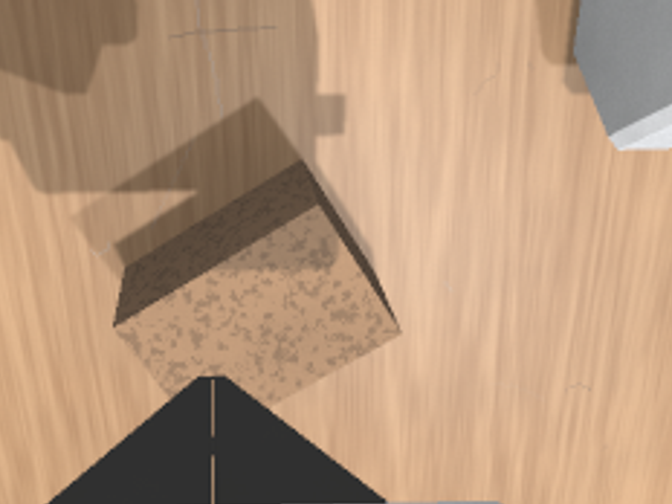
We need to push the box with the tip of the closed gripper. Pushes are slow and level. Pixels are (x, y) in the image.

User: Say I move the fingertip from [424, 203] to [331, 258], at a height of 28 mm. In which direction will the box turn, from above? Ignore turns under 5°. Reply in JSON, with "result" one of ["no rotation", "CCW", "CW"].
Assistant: {"result": "no rotation"}
